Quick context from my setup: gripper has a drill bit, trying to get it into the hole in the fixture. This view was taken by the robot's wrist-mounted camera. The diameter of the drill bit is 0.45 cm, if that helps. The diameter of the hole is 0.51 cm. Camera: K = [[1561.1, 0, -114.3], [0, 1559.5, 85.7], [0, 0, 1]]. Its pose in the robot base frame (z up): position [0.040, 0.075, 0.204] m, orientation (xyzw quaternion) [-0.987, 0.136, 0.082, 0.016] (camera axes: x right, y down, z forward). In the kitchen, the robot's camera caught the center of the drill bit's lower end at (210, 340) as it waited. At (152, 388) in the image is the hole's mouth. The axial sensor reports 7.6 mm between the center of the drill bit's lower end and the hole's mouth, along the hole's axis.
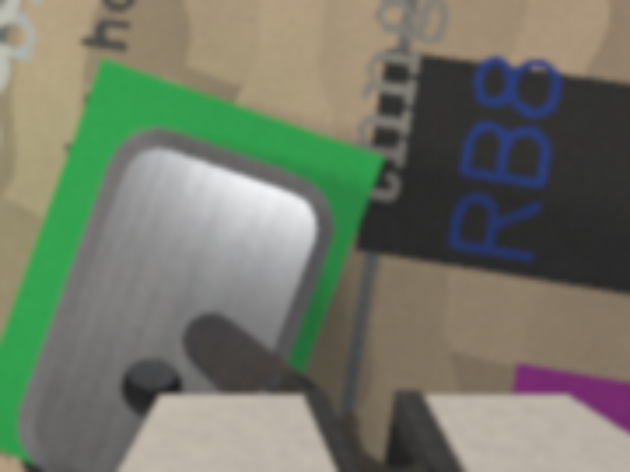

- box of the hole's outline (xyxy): [121, 357, 183, 419]
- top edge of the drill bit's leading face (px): (210, 317)
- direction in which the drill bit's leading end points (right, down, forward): [0.00, -0.02, 1.00]
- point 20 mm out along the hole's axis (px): (152, 440)
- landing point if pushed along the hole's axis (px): (206, 326)

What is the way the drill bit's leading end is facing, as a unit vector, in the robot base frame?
[-0.15, 0.07, -0.99]

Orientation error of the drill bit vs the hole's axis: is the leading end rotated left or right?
left

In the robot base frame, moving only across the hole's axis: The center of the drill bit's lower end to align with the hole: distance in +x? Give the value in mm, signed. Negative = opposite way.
-5.6

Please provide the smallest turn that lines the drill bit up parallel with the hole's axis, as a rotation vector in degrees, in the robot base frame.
[-4, -9, 0]

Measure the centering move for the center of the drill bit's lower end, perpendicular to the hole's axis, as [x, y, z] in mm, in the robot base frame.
[-5.6, -3.8, 0.0]

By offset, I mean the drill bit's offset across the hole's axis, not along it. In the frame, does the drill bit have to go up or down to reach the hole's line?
It has to go down in the frame.

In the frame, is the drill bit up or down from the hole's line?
It's up from the line in the frame.

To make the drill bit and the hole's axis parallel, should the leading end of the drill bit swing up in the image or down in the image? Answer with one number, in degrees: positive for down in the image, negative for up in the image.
+2

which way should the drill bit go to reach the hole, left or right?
left

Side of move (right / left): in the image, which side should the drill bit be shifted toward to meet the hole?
Left
